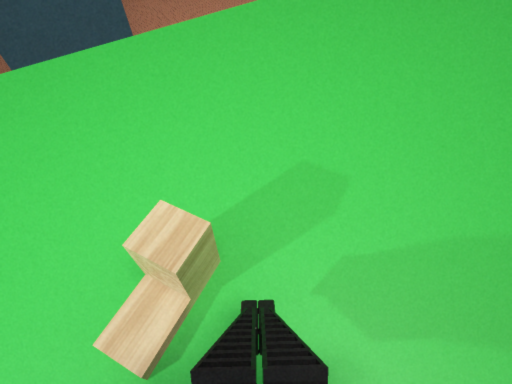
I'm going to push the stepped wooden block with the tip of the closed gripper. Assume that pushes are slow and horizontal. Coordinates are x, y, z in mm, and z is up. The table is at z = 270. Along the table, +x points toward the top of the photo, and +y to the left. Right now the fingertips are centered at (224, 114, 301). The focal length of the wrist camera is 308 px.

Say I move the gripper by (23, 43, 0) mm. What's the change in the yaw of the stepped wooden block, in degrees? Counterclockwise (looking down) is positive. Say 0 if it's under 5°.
0

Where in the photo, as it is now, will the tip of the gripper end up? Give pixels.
(188, 274)

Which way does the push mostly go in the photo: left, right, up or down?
left
